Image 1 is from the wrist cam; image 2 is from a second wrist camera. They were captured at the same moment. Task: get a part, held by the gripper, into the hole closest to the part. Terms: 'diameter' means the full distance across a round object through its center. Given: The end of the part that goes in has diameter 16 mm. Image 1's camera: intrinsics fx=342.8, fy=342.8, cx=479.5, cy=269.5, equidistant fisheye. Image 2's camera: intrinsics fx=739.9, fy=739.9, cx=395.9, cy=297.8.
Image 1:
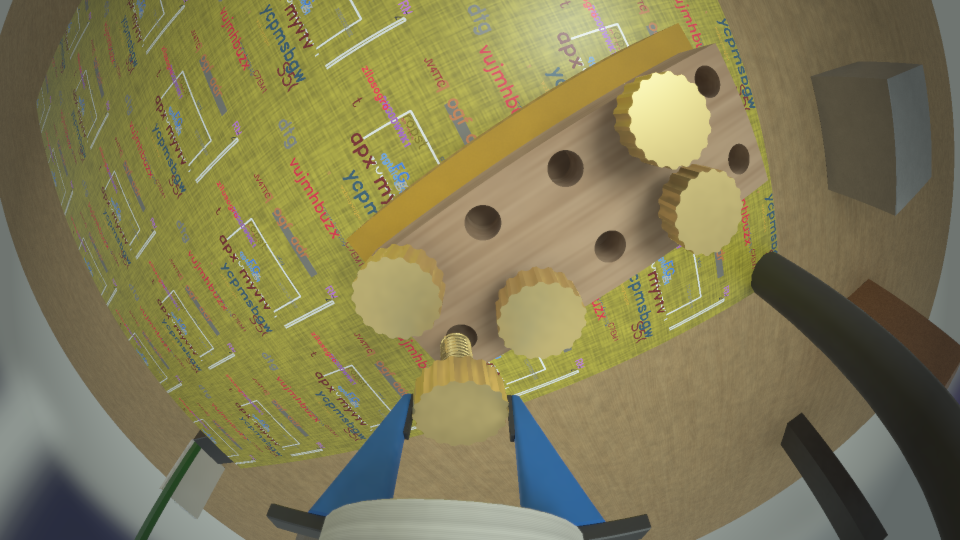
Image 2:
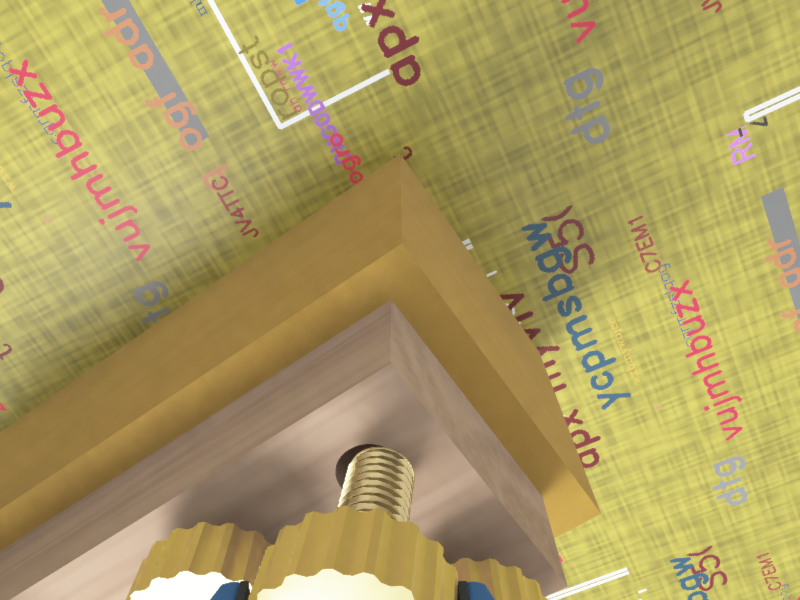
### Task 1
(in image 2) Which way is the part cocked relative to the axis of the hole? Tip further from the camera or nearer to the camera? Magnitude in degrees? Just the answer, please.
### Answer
nearer, 1.1 degrees

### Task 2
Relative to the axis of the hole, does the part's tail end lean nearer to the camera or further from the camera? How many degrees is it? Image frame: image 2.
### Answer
further, 1.1 degrees

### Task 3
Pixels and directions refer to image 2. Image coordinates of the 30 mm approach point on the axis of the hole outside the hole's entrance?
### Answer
(364, 563)

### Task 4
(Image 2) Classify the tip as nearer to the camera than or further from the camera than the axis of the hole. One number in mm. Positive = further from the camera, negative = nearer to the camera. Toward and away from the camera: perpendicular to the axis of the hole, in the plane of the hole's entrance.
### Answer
-2.4

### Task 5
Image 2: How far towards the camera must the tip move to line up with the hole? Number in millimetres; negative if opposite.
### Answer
-2.4

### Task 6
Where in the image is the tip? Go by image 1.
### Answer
(455, 344)

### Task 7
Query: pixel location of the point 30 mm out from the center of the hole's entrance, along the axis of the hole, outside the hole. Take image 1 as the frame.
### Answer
(458, 375)

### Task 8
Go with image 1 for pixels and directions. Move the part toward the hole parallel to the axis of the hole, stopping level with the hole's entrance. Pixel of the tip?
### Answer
(455, 341)

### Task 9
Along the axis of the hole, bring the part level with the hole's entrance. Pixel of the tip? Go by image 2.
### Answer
(381, 464)

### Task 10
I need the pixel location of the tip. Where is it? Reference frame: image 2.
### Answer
(381, 472)

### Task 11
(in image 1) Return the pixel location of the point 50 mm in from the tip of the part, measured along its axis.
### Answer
(461, 416)

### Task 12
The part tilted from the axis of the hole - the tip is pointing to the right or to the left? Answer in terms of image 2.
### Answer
right

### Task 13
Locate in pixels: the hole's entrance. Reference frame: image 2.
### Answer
(369, 472)

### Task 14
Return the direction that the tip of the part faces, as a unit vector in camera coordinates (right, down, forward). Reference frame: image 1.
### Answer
[-0.10, -0.38, 0.92]

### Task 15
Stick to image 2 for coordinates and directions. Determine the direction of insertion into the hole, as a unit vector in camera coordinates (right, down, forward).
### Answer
[0.00, -0.40, 0.92]

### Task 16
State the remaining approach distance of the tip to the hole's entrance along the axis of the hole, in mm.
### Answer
3.2 mm

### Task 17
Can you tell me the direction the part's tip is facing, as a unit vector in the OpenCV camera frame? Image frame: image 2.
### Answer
[0.10, -0.41, 0.91]

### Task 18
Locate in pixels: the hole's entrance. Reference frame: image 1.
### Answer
(461, 337)

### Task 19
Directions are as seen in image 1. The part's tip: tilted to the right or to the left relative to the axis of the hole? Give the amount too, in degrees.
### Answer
left, 5.7 degrees

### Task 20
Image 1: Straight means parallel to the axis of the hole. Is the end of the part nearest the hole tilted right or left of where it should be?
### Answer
left
